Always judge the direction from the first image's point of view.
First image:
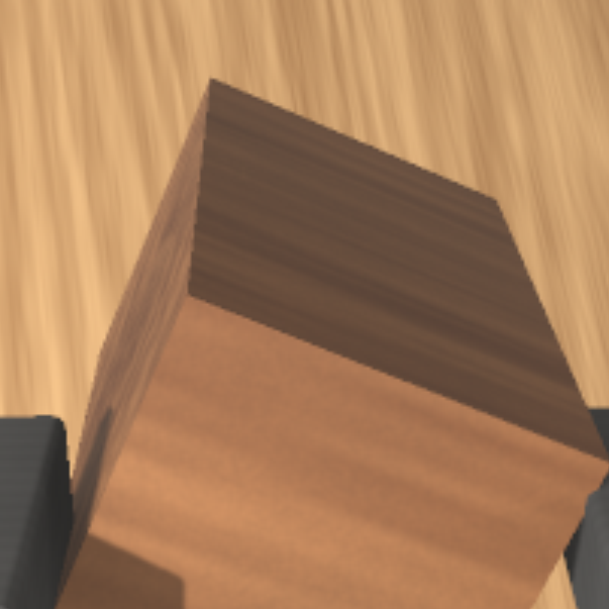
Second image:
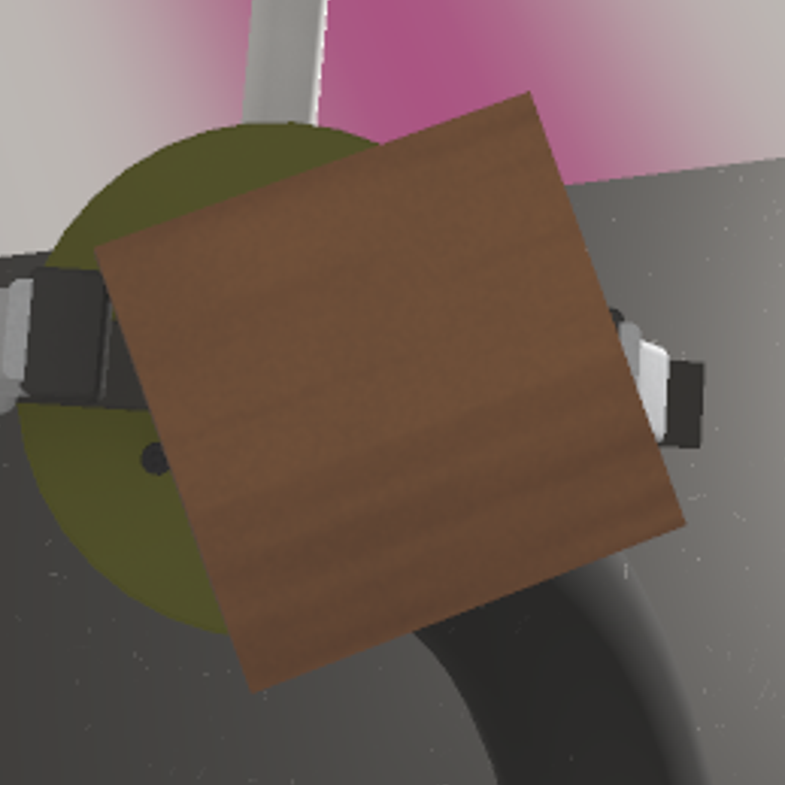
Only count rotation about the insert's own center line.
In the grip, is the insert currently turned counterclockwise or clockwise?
Clockwise
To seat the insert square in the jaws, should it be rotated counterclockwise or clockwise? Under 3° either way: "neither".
Counterclockwise
